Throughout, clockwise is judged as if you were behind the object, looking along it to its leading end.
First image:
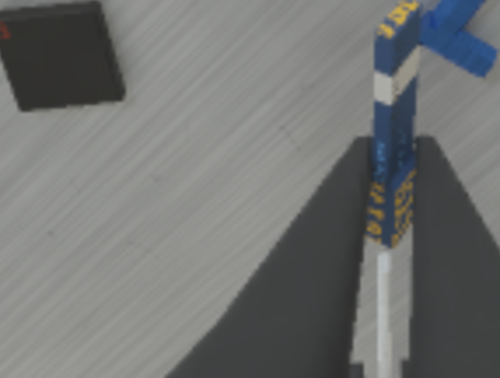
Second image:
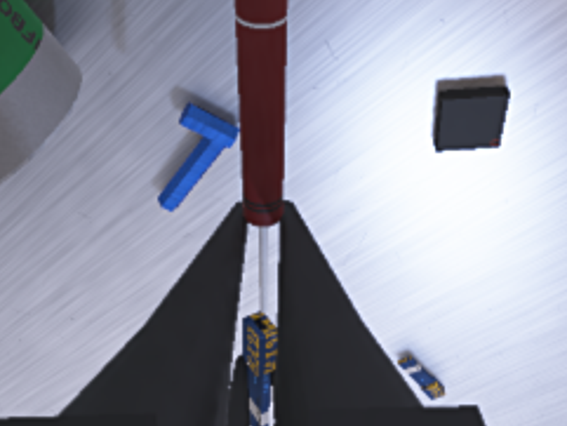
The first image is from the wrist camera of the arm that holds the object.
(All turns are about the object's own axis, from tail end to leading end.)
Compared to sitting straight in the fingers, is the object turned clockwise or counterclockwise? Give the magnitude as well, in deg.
clockwise, 27°
